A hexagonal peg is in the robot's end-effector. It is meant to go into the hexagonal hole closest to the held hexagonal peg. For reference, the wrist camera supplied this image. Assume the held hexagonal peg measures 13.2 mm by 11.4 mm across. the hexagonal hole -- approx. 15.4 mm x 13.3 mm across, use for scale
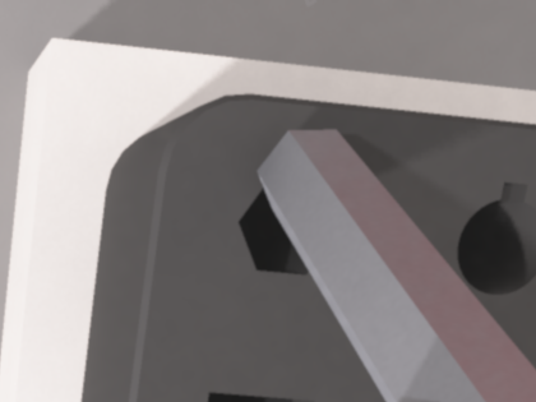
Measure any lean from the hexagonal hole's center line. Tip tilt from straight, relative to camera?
7° away from the camera.
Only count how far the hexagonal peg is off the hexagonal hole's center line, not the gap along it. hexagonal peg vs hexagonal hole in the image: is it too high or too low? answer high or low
high
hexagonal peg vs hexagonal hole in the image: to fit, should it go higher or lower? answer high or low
low
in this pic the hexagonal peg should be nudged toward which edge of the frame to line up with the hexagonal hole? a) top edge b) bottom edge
b
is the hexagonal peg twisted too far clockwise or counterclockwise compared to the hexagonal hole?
counterclockwise
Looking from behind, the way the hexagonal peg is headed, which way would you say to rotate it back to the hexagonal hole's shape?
Clockwise.
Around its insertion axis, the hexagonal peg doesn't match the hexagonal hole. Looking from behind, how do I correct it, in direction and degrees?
Clockwise by 7°
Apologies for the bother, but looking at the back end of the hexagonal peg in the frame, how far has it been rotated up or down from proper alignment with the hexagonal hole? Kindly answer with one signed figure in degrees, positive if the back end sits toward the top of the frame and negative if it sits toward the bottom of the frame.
-26°
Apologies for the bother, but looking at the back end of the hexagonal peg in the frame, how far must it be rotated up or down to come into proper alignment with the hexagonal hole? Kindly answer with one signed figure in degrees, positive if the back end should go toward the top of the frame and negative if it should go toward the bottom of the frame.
+26°
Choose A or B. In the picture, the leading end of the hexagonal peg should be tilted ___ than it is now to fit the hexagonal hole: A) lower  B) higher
A
